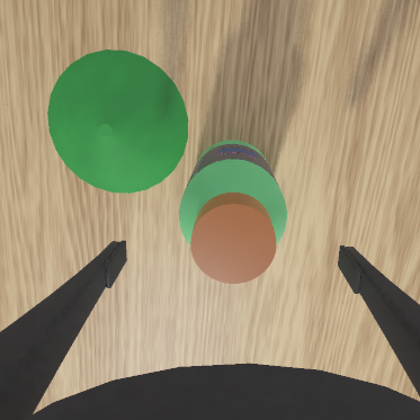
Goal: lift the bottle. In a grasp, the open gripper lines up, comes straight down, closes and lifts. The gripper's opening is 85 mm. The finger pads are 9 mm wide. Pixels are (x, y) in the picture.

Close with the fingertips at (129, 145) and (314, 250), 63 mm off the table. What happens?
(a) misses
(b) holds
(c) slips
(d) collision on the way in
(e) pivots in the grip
b
